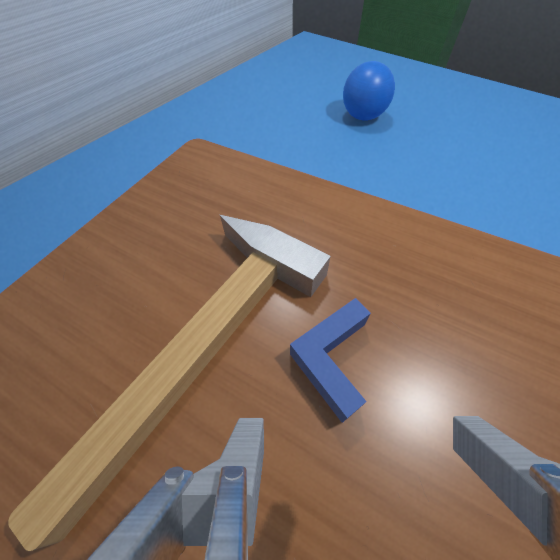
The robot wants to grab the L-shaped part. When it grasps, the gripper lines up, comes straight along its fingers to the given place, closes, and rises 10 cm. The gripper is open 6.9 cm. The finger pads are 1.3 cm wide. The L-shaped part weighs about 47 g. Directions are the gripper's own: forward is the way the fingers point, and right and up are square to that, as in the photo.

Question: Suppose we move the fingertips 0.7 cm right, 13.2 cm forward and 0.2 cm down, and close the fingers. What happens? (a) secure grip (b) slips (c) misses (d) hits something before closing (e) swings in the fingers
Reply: a

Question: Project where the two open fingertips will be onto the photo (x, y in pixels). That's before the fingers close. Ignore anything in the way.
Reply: [284, 347] and [369, 346]

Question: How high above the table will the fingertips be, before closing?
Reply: 1.5 cm
